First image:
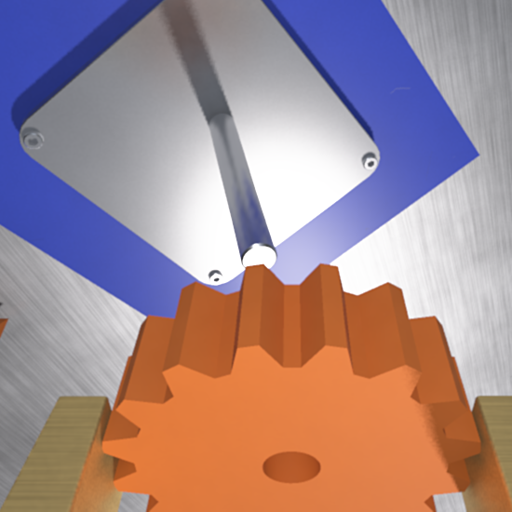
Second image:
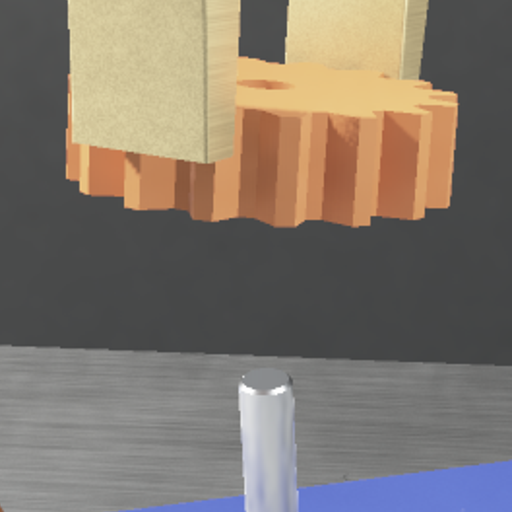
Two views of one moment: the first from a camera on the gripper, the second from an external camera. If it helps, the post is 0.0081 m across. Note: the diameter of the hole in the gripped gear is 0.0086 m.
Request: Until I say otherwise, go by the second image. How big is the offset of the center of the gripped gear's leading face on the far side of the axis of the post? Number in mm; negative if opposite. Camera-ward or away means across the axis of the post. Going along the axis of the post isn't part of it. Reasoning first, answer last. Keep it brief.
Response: The second image: leading end at [260, 184], post at [265, 379]
The first image: leading end at [291, 382], post at [259, 259]
Let g be the gap along the axis, d the offset away from the second image's camera, and s the offset to the right in the second image
s ≈ 0.6 mm
In the second image it looks 27.4 mm out along the axis: 0.88 g + 0.48 d = 27.4
In the first image it looks -0.4 mm across the axis (right is positive): -0.95 d - 0.31 s = -0.4
Solving: g = 31.0 mm, d = 0.2 mm
Answer: 0.2
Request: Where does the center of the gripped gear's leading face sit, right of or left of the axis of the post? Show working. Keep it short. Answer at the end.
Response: Leading end at [260, 184], post at [265, 379]
Gap along the axis ≈ 31.2 mm
Pushed straight on, it lands at [269, 378]
Its miss has a component of 4.1 px right
Scale that way ≈ 6.71 px/mm
Offset = 4.1 / 6.71 = 0.6 mm
Answer: right
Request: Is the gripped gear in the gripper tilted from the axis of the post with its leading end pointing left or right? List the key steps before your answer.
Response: Leading end at [260, 184]
10 mm back along its center line: [264, 114]
If it were straight, that would be at [256, 118]
The difference has a component of 7.5 px right
At about 7.18 px/mm, that's 7.5 / 7.18 = 1.0 mm
Its back end leans asin(1.0 / 10) = 6° that way, so its leading end points left
Answer: left
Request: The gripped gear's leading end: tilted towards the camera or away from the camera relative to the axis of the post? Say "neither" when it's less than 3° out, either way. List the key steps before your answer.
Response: If it were straight, the gripped gear would be seen about 67° from end-on
It's seen about 79° from end-on
Its back end leans 79 - 67 = 12° away from the camera, so its leading end points towards the camera
Answer: towards
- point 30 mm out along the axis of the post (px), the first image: [292, 377]
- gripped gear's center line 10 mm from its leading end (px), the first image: [291, 440]
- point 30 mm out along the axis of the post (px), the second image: [256, 193]
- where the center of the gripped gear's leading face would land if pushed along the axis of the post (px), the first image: [257, 258]
